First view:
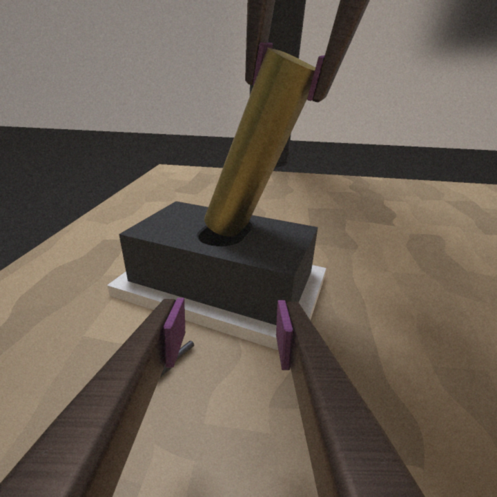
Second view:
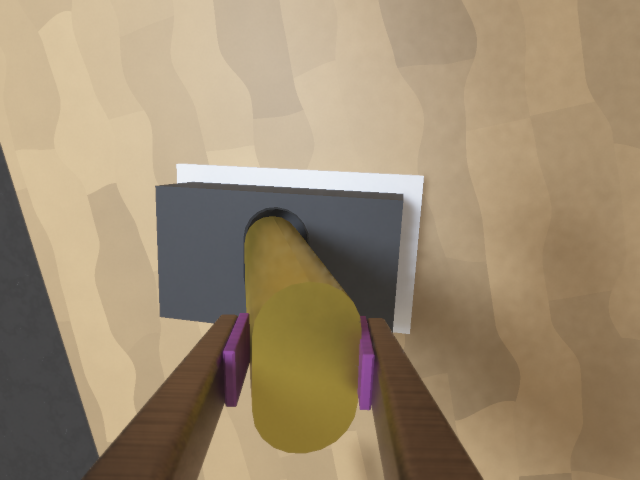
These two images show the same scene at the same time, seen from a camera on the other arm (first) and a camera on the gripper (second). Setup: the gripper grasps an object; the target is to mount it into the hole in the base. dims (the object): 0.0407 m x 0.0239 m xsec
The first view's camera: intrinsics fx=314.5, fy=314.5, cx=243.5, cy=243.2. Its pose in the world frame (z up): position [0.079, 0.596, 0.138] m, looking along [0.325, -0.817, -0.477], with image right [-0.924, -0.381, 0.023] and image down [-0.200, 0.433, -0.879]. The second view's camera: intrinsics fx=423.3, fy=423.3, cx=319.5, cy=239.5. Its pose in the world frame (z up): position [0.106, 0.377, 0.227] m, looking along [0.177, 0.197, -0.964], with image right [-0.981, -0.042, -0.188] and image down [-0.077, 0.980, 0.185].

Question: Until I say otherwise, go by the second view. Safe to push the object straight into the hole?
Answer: Not yet. Tilt the object's rear end 22° left, pivoting on its tip. Then guide it straight in.
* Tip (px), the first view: (227, 219)
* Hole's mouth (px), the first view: (226, 229)
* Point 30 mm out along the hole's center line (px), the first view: (226, 186)
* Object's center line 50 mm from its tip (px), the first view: (257, 149)
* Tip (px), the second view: (272, 262)
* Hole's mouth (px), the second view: (275, 259)
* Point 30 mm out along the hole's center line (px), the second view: (253, 276)
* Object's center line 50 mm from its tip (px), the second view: (284, 299)
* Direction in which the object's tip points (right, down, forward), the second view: [-0.19, -0.19, 0.96]
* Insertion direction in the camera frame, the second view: [0.19, -0.19, 0.96]
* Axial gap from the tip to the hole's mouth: 7.4 mm
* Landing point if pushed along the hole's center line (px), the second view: (277, 258)
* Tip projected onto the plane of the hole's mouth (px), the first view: (227, 229)
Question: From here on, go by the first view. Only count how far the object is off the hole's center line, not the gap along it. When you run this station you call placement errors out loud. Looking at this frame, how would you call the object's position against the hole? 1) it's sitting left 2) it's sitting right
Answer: 2
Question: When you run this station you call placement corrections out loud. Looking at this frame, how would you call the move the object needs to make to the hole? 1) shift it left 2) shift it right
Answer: 1
